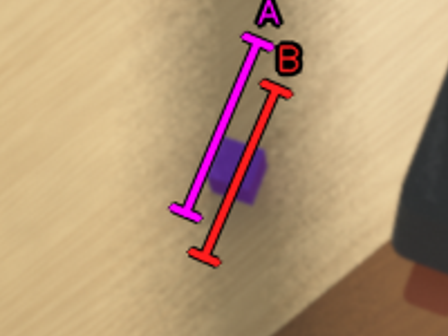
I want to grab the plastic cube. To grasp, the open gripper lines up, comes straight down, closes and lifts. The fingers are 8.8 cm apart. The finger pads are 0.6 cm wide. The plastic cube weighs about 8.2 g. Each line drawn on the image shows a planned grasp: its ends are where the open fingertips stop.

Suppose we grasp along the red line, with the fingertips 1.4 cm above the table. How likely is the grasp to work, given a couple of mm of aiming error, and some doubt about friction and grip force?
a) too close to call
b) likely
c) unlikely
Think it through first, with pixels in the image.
Open fingertips: (204, 257) and (276, 88)
Way in: clear.
The fingers overlap it by 0.7 cm from their tips.
Width at the pads: 2.0 cm
Once gripped, the pads press on it head-on.
Weight: about 8.2 g
Center of mass: (237, 171), 0.2 cm horizontally from the middle of where it's gripped
The pads can hold that.
Answer: b
